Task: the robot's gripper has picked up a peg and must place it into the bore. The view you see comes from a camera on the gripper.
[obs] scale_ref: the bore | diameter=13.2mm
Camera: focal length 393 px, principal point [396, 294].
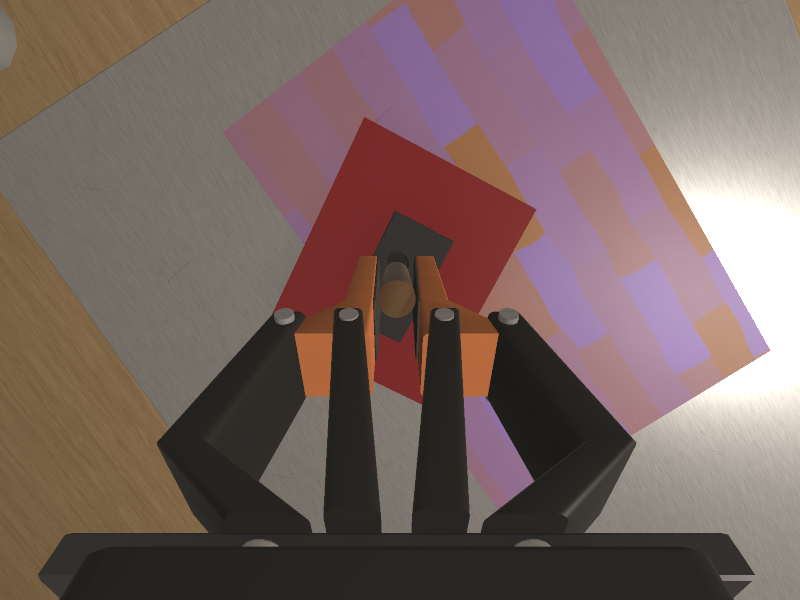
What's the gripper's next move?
Shift the peg 1.1 mm toward the bottom of the picture. Then guide it straight in.

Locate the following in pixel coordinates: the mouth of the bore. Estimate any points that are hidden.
[396, 263]

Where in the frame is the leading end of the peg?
[396, 273]

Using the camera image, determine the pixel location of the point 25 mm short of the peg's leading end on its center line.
[396, 280]

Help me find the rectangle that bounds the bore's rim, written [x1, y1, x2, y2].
[385, 253, 406, 274]

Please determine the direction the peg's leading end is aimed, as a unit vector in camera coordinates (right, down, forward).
[0.00, -0.16, 0.99]

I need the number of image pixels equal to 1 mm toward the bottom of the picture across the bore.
1.6

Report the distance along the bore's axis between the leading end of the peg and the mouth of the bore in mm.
Hard to tell from nearly end-on: about 57 to 83 mm. A look from the side would help.

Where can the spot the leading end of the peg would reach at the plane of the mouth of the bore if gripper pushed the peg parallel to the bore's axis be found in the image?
[396, 262]

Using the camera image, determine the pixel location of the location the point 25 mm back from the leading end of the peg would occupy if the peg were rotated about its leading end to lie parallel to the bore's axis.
[396, 280]

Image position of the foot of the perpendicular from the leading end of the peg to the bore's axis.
[396, 276]
